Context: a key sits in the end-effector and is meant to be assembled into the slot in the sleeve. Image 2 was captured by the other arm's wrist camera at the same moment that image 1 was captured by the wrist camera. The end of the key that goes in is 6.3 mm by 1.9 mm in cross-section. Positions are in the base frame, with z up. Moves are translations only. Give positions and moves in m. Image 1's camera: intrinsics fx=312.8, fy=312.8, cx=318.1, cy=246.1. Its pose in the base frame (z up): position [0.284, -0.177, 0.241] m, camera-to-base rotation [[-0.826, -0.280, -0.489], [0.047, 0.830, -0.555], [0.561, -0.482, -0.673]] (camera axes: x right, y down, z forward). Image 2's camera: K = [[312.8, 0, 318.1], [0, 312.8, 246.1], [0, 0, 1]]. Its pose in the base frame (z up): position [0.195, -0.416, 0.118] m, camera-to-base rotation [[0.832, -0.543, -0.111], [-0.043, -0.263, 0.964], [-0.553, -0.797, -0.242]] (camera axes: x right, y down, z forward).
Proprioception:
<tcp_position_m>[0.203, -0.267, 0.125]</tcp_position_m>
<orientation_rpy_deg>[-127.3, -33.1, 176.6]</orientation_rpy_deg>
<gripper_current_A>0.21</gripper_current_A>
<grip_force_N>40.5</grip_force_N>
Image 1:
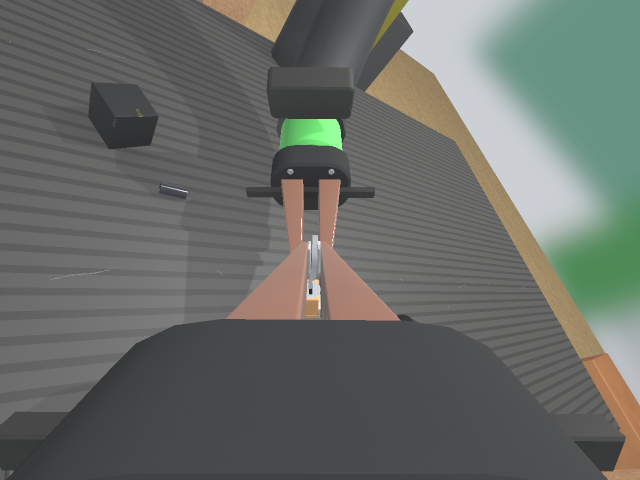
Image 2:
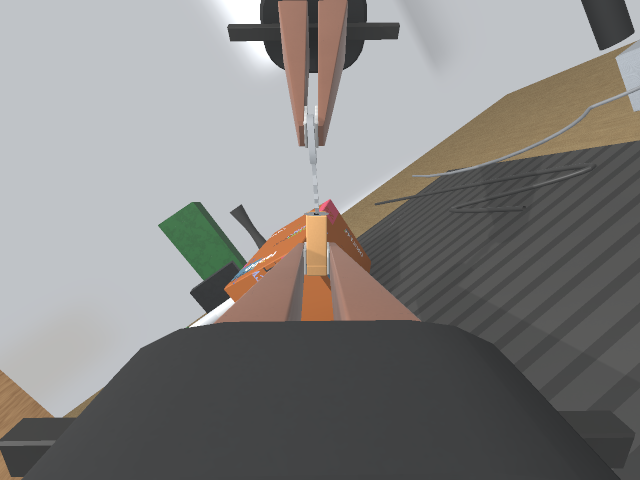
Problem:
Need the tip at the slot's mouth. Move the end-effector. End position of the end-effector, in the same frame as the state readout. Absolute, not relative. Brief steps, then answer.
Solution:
Now at [0.203, -0.267, 0.125]
Move by [-0.001, 0.002, 0.000]
x: 0.203 - 0.001 = 0.202
y: -0.267 + 0.002 = -0.265
z: 0.125 + 0.000 = 0.125
So: [0.202, -0.265, 0.125]
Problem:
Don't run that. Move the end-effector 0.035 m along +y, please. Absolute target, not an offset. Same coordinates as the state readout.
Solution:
[0.203, -0.232, 0.125]
